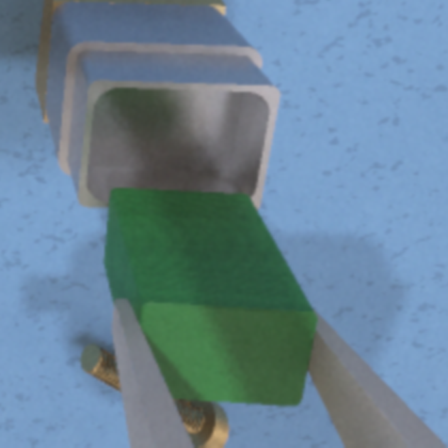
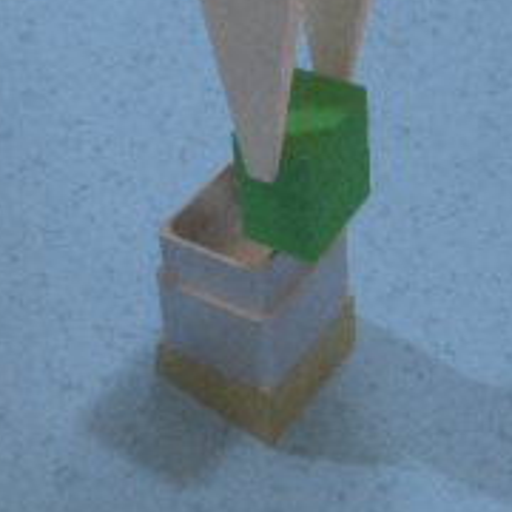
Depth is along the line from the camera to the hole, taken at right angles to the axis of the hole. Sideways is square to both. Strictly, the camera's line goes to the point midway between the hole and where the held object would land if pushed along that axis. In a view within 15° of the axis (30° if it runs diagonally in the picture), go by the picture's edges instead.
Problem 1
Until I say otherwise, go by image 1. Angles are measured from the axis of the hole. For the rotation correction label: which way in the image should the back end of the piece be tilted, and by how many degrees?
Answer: Right, 2.1°
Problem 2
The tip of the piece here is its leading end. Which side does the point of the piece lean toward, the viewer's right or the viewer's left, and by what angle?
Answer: The viewer's right, 2.1°
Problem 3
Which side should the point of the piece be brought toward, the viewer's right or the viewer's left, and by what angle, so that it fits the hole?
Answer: The viewer's left, 2.1°
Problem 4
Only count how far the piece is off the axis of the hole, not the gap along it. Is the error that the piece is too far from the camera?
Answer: Yes
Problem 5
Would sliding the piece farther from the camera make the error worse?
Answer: Yes
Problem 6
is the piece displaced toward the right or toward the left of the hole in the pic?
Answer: toward the left
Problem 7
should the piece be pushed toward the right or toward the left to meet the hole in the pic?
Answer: toward the right
